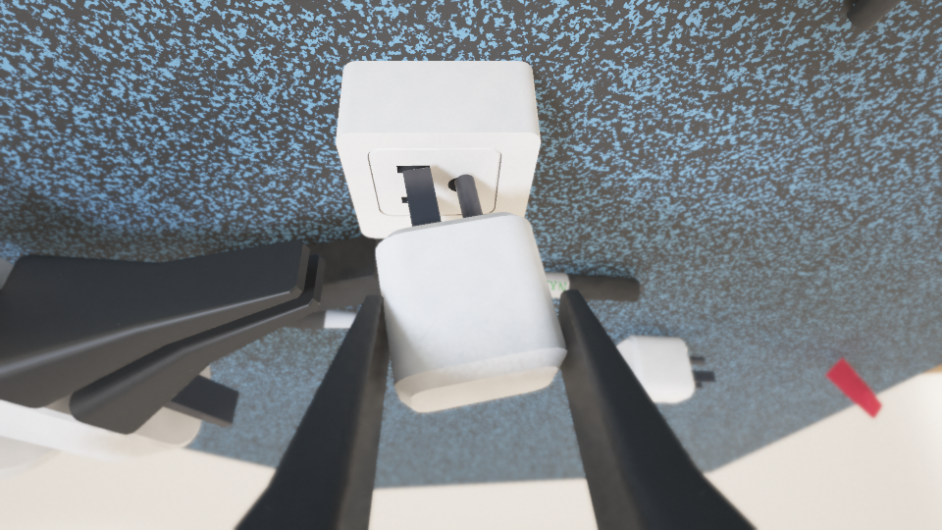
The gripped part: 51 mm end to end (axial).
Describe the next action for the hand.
Swing the gripped part's back end 10° to the left, pivoting on its tip. Shift the gripped part 0.8 mm to the left and 3.0 mm further from the camera. Then push it straight in.
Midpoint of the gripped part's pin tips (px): [439, 182]
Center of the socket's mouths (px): [436, 185]
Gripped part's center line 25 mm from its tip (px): [459, 275]
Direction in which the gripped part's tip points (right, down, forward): [-0.20, -0.88, 0.44]
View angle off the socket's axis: 55°
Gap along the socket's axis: 1.5 mm
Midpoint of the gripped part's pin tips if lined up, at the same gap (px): [436, 190]
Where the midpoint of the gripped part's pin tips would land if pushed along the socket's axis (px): [439, 177]
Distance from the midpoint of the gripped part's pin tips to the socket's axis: 3.1 mm
